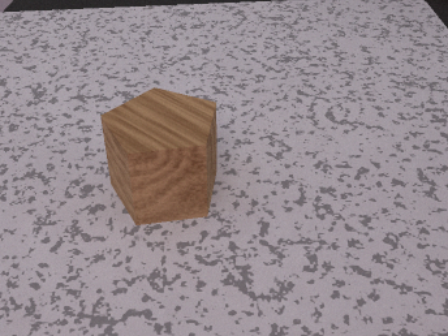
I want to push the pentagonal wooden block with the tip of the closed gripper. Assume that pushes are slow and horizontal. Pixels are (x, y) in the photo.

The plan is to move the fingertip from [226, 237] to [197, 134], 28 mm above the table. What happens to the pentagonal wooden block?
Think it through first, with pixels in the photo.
In the photo, it goes mostly up.
The center of mass is at [163, 155]. Projected to the push's height, it's at [162, 145].
The push's line passes right of the center of mass.
Pushing up, right of the center of mass, turns it counterclockwise.
Answer: It slides, and turns counterclockwise by about 45° (seen from above).
